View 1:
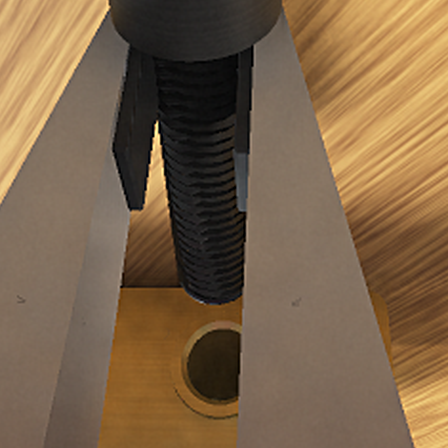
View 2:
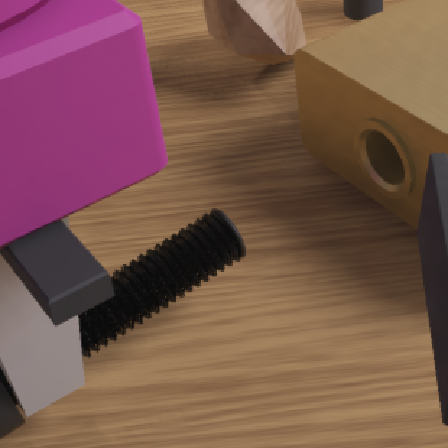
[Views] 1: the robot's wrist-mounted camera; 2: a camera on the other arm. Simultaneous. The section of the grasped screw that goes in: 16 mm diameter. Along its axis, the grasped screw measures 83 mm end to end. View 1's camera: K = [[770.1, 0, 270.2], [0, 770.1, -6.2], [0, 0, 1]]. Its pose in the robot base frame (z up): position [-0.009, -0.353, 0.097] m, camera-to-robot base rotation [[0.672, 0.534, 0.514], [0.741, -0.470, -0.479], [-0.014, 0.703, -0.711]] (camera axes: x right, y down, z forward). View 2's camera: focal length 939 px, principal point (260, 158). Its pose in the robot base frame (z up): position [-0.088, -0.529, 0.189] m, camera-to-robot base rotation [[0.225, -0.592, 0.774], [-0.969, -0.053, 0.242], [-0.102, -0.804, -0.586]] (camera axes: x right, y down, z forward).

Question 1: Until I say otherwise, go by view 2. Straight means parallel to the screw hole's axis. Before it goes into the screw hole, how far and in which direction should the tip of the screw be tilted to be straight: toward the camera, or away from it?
4.7° away from the camera

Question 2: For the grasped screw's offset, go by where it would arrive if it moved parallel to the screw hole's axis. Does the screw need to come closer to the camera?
Yes.

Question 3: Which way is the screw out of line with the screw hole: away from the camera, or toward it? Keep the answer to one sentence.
It is out of line away from the camera.

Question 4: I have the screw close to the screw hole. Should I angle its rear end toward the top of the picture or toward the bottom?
Top

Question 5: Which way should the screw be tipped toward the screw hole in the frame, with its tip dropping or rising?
dropping
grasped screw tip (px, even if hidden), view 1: (217, 270)
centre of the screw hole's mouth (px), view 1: (221, 361)
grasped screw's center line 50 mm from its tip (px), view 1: (203, 95)
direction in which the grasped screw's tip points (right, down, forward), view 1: [0.00, 0.78, 0.62]
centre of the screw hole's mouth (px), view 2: (381, 160)
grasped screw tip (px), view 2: (230, 232)
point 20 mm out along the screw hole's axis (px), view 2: (327, 189)
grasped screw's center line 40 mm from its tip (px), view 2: (102, 313)
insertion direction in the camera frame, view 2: [0.81, -0.41, 0.42]
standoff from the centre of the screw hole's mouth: 51.7 mm
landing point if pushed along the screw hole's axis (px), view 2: (376, 154)
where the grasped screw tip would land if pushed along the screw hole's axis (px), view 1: (229, 366)
